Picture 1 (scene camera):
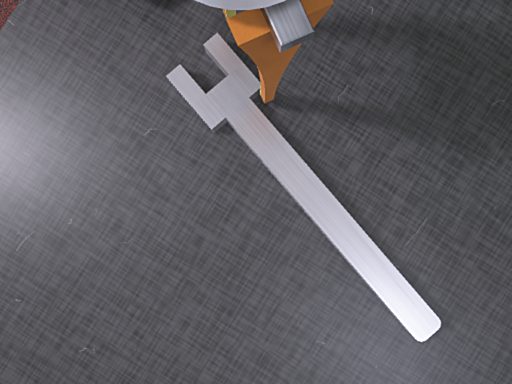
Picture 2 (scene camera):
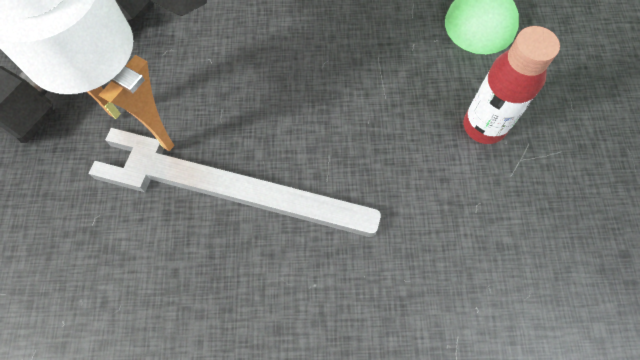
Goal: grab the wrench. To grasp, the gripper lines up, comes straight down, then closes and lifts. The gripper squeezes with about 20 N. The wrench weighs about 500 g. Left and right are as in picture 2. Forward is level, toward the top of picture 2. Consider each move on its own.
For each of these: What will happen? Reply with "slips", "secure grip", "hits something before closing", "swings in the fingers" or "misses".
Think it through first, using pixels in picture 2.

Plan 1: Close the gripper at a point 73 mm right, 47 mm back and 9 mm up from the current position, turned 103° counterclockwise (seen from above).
Open fingertips: (206, 205) and (232, 148)
Their height above the table: 15 mm
Way in: clear.
Between the pads: nothing. They close 3 mm short of it.
Answer: misses

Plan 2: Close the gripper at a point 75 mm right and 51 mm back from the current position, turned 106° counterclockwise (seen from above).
Open fingertips: (212, 214) and (234, 157)
Their height above the table: 5 mm
Way in: clear.
The fingers overlap it by 6 mm from their tips.
Width at the pads: 19 mm
Once gripped, the pads press on it head-on.
Weight: about 500 g
Center of mass: (223, 184), 1 mm horizontally from the middle of where it's gripped
The pads can hold that.
Answer: secure grip
